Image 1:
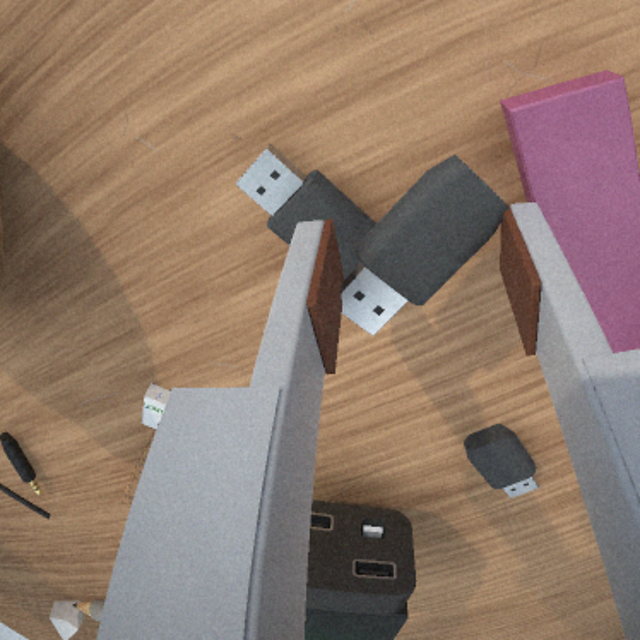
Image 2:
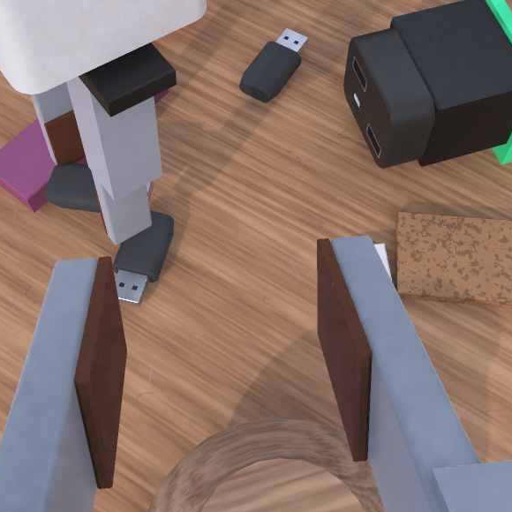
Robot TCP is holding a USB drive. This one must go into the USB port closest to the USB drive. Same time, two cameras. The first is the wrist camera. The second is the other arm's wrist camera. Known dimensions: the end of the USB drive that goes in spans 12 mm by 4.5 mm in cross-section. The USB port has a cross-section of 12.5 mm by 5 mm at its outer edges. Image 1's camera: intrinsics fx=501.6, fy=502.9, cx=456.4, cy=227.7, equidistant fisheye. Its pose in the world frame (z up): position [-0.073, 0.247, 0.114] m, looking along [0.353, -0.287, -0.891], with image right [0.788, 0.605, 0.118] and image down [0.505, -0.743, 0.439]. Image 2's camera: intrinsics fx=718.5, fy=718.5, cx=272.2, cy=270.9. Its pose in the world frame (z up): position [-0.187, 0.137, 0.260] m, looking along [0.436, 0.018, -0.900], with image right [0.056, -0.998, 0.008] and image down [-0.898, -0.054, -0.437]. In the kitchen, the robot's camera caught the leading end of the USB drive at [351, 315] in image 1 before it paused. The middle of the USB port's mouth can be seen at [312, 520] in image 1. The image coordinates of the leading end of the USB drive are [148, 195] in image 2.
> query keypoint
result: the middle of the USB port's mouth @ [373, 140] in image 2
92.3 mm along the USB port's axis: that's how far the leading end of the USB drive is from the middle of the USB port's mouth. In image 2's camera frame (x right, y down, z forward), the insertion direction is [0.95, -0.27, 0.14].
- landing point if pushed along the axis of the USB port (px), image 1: [311, 529]
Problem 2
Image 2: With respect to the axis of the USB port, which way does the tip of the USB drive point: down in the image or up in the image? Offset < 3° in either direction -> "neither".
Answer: down
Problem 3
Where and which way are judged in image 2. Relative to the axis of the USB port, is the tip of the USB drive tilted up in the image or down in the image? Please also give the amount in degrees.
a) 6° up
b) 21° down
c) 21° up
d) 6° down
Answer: b
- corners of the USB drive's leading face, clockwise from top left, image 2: [151, 178], [154, 185], [146, 211], [143, 205]
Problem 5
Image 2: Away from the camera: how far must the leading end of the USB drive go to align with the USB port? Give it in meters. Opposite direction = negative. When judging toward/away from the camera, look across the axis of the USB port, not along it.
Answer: 0.0034
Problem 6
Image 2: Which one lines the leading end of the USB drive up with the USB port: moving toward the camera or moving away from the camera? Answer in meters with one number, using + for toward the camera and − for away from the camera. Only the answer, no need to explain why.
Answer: -0.0034
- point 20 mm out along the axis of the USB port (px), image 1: [317, 489]
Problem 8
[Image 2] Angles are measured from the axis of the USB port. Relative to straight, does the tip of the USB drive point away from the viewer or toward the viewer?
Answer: toward
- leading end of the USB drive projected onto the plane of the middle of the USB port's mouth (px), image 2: [375, 135]
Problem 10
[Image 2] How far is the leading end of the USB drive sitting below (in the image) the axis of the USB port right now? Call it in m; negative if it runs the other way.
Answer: -0.0020
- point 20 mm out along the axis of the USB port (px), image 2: [326, 153]
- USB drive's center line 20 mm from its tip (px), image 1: [415, 250]
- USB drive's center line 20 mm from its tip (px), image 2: [99, 189]
